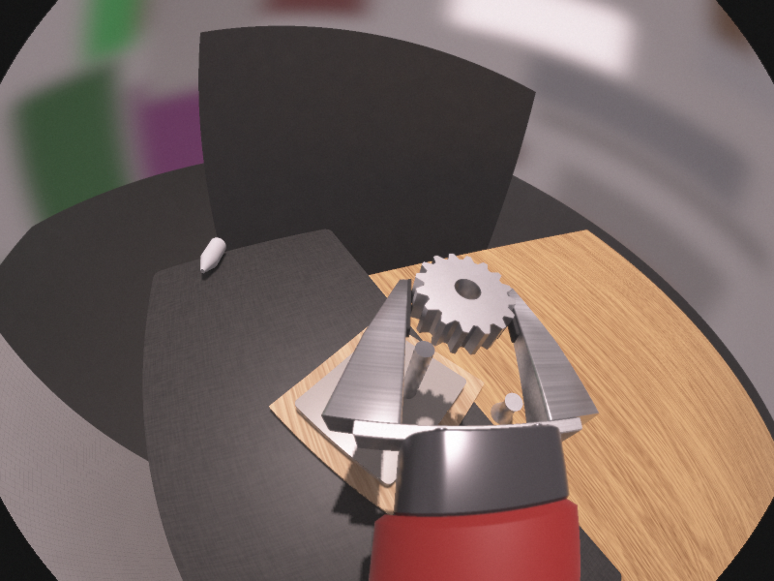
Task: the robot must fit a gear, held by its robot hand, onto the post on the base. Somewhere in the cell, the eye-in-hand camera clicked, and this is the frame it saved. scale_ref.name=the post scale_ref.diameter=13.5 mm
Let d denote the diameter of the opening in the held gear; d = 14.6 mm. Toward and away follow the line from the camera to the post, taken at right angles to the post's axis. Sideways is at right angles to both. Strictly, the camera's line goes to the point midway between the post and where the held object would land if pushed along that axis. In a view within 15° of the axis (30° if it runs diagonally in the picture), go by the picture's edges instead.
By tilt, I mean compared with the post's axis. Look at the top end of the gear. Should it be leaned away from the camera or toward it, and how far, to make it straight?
Away from the camera, 5.6 degrees
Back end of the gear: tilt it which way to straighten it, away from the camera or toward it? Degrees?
Away from the camera, 5.6°
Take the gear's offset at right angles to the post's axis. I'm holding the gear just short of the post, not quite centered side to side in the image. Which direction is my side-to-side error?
Rightward.
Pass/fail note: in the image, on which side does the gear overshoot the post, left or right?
Right
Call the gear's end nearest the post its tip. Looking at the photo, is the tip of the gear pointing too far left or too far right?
It's pointing too far left.
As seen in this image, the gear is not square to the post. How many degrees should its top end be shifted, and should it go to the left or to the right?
2.2 degrees, to the left
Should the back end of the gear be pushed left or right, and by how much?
Left, 2.2°
